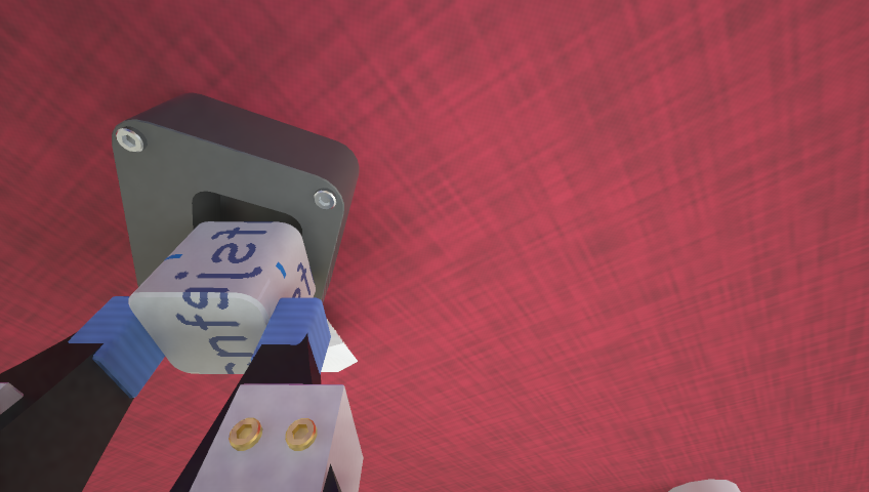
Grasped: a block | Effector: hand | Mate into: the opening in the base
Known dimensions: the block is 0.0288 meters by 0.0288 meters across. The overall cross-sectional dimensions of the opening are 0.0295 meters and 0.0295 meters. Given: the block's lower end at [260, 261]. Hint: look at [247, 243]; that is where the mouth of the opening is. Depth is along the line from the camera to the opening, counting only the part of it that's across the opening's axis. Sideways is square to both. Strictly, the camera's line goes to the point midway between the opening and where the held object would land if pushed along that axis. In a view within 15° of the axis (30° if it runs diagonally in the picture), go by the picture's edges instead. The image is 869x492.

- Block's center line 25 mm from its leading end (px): [218, 329]
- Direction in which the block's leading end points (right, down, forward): [0.00, -0.60, 0.80]
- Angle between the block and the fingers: 0°
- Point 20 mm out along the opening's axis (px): [213, 291]
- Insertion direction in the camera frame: [0.00, -0.60, 0.80]

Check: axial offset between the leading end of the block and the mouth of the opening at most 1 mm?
No
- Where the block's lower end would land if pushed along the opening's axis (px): [265, 253]
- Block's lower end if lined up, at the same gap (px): [241, 252]

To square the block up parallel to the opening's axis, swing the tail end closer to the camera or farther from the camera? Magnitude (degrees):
0°

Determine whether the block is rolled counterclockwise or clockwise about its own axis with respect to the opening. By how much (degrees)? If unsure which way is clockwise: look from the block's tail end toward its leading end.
Counterclockwise, 20°

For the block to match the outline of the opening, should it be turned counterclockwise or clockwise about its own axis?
Clockwise

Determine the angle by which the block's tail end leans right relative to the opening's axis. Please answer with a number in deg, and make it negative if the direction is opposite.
0

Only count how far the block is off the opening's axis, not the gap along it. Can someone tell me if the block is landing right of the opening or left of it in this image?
It's landing right of it.

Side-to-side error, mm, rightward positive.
5.7 mm

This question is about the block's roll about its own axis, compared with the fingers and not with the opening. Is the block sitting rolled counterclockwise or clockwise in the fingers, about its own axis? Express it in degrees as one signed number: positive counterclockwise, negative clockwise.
0
